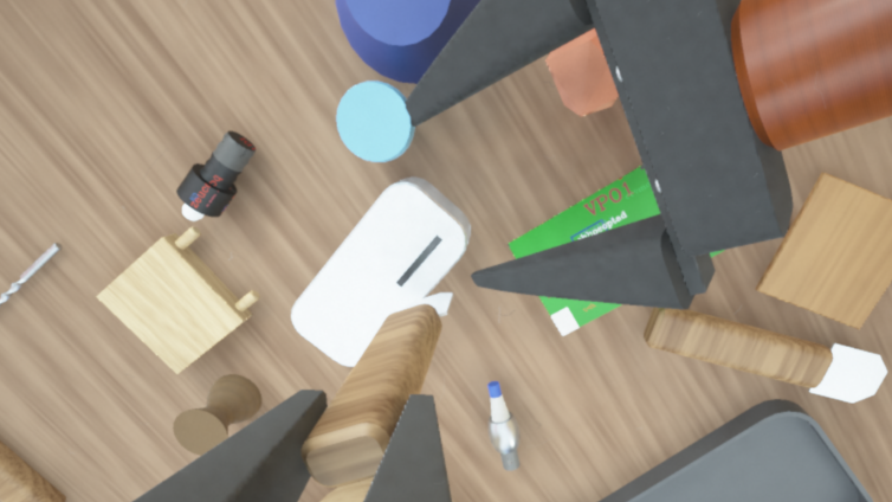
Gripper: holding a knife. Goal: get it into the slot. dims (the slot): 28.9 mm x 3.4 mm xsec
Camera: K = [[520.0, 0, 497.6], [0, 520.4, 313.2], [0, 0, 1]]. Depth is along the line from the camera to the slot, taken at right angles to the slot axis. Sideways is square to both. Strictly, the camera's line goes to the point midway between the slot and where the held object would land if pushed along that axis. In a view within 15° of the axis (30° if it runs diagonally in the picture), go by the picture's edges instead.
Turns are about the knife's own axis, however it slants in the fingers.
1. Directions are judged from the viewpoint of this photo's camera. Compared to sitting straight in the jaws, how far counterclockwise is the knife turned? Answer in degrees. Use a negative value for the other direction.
+20.2
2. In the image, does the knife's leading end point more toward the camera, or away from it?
Away
